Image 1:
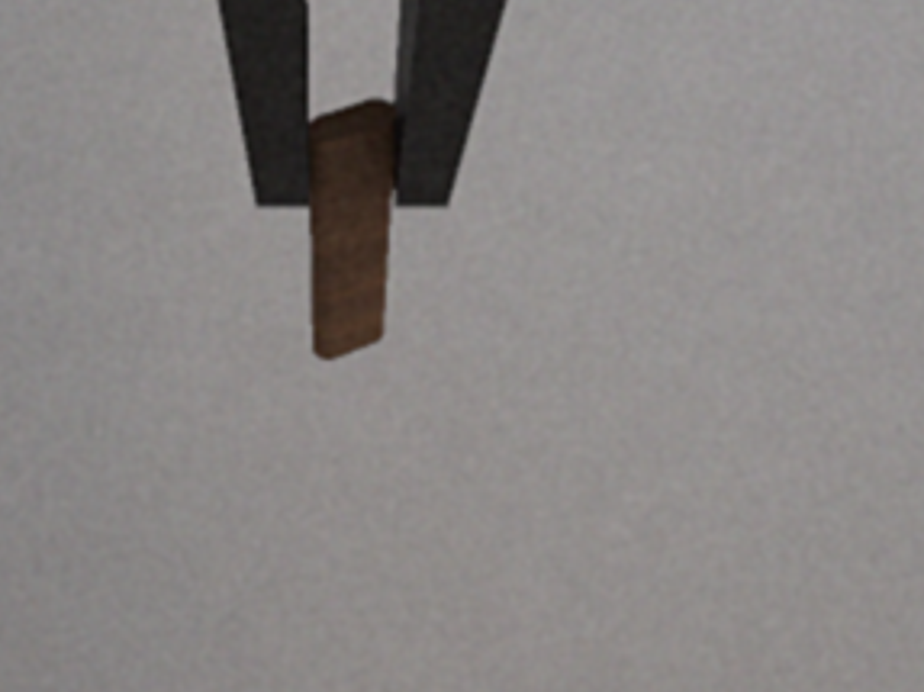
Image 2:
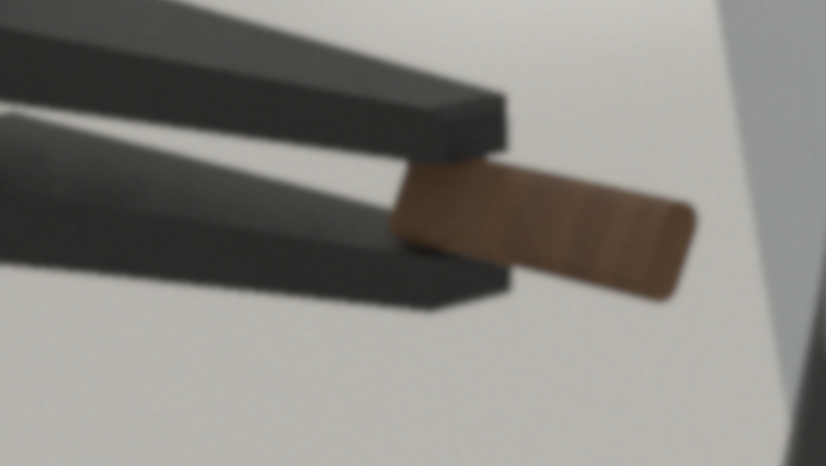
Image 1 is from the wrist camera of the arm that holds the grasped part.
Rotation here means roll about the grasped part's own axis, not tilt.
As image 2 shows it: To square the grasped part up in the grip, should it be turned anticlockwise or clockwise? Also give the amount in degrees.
anticlockwise, 25°

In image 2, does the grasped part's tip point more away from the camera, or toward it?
toward
